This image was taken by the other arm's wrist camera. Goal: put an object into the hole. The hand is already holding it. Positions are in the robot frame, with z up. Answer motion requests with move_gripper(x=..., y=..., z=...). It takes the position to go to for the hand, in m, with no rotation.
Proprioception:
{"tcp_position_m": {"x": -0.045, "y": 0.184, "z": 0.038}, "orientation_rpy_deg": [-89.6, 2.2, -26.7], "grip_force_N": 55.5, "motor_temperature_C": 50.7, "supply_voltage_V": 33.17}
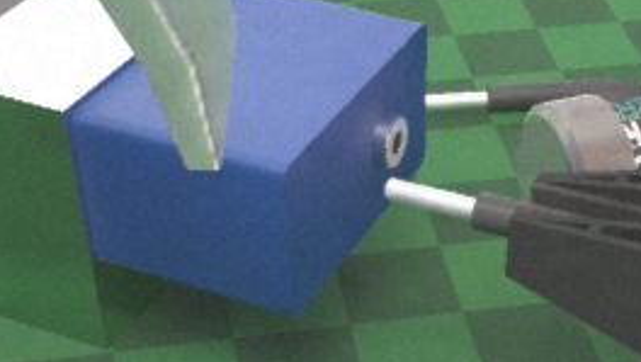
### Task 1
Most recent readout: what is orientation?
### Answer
[-89.6, 2.2, -26.7]
